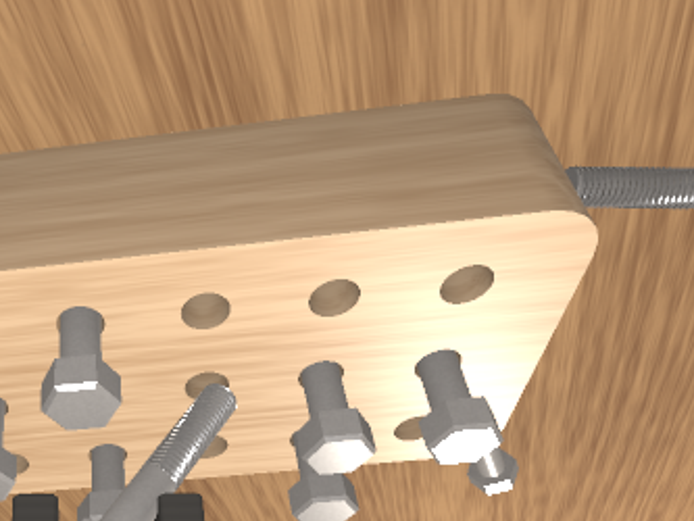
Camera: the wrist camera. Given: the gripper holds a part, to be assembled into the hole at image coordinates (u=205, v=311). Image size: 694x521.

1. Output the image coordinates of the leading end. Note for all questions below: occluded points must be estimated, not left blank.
[220, 398]
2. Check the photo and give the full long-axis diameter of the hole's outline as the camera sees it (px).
50 px
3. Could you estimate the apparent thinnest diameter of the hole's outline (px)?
36 px
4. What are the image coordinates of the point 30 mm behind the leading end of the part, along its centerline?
[149, 490]
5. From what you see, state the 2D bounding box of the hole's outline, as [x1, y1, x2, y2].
[180, 292, 230, 329]
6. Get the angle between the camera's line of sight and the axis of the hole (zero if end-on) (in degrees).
45°
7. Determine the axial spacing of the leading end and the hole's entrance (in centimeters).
0.37 cm
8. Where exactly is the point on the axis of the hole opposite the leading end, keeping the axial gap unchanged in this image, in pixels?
[207, 326]
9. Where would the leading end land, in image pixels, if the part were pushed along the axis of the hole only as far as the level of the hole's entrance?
[218, 384]
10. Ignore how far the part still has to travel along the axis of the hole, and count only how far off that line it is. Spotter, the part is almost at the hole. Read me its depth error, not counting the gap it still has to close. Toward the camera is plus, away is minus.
-21.5 mm
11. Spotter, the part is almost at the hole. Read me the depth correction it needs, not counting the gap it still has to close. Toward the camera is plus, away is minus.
+21.5 mm
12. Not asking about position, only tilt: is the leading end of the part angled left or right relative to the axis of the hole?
Right
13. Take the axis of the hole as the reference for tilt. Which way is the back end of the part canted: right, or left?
It's canted left.
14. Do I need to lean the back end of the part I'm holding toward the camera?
No.
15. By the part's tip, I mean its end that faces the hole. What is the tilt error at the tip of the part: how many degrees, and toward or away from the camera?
16° away from the camera
